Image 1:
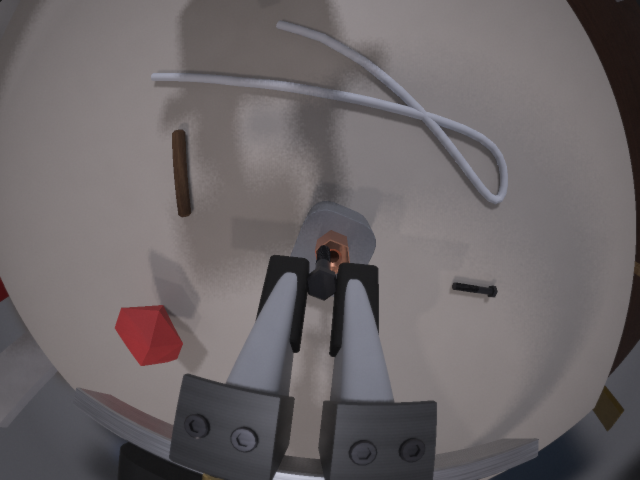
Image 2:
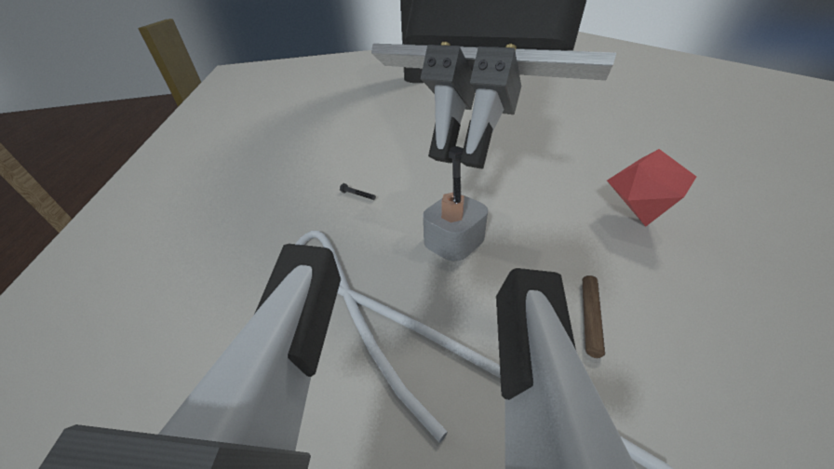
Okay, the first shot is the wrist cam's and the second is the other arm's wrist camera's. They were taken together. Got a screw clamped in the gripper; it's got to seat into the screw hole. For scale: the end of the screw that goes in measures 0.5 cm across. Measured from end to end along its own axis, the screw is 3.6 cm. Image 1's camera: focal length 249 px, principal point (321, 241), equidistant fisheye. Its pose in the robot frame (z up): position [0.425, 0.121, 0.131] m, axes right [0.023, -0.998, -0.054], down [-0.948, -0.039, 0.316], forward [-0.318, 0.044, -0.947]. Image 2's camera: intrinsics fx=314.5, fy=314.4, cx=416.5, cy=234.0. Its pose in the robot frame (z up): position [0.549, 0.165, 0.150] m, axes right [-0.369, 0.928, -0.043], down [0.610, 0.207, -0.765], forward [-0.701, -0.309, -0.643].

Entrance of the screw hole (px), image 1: (332, 257)
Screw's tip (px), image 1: (323, 250)
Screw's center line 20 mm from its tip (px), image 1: (323, 267)
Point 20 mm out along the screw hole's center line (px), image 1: (331, 280)
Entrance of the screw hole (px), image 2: (453, 198)
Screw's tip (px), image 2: (457, 201)
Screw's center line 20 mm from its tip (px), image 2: (456, 173)
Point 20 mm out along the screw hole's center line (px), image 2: (454, 169)
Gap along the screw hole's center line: 0.4 mm
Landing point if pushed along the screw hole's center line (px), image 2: (457, 201)
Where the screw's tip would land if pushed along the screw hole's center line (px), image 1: (324, 250)

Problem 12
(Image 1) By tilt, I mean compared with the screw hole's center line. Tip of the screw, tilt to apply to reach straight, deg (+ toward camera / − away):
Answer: 6°

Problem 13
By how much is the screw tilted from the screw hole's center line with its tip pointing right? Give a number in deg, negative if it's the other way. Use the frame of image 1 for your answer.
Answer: -1

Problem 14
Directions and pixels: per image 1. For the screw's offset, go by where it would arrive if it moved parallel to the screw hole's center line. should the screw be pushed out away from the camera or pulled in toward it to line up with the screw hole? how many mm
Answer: pushed out away from the camera, 2.8 mm

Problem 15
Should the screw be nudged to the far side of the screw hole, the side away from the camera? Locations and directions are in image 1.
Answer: Yes

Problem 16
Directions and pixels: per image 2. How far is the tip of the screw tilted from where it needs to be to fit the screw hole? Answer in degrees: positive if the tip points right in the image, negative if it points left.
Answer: +3°

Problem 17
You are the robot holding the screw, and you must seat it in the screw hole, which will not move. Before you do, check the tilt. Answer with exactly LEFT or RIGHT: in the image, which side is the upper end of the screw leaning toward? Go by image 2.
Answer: LEFT
